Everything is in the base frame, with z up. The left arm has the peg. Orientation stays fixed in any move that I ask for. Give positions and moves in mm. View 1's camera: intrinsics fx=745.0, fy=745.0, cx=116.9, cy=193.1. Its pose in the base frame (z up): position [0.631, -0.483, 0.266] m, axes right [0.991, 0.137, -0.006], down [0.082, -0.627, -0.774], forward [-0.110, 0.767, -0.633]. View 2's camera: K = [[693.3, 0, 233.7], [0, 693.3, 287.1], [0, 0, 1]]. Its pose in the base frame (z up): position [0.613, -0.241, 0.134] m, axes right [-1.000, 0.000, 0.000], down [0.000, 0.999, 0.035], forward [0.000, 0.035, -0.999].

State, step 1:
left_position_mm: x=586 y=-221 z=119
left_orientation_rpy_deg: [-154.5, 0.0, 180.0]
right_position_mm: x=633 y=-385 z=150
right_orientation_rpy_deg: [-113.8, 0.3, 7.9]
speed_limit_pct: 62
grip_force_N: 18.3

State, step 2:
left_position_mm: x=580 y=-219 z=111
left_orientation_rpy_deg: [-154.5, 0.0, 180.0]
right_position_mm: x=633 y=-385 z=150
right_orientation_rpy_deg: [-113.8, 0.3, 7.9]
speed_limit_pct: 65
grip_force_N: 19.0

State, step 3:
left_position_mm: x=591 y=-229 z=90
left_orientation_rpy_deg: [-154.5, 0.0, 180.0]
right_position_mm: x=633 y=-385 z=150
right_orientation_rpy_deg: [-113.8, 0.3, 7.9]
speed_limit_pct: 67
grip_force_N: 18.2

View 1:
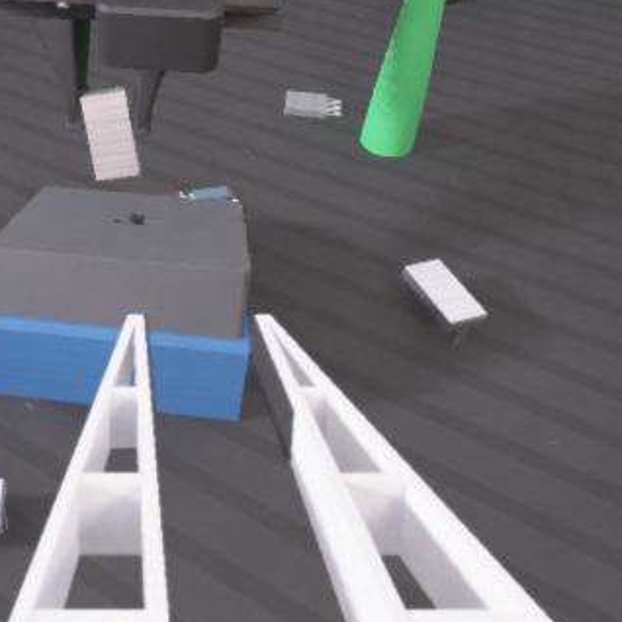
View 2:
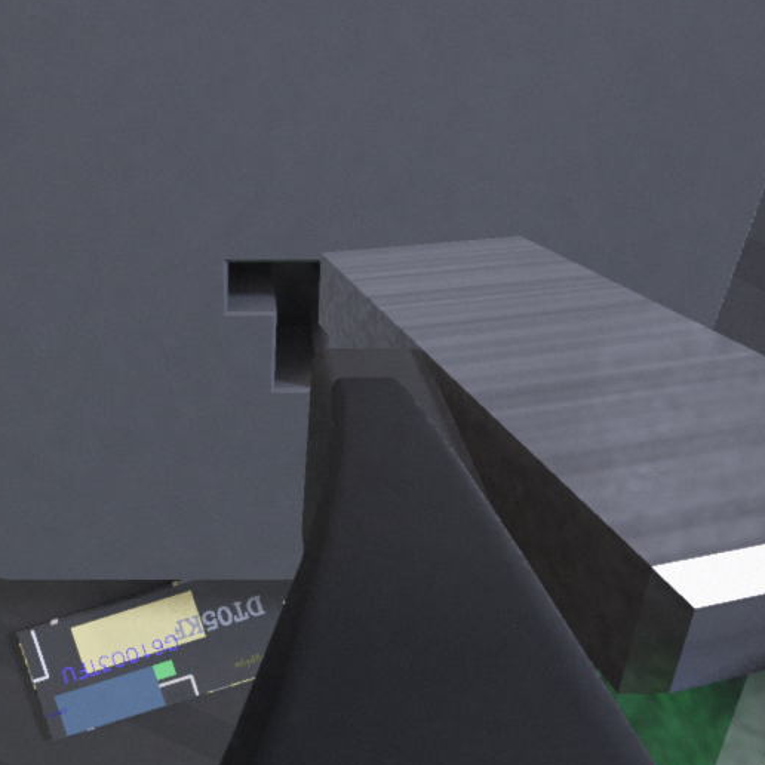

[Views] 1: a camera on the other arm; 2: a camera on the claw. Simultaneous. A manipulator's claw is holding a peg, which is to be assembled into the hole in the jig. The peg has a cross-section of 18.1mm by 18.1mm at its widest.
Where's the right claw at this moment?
x=633 y=-385 z=150
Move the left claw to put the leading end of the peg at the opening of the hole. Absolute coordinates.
x=598 y=-227 z=64
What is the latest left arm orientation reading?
[-154.5, 0.0, 180.0]
